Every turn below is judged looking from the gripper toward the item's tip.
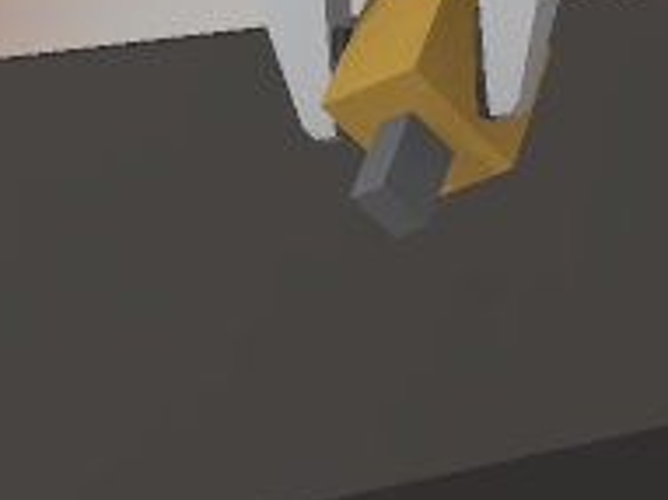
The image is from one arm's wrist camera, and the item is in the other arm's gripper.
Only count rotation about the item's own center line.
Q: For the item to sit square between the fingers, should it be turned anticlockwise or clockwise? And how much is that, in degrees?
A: Anticlockwise, 17 degrees
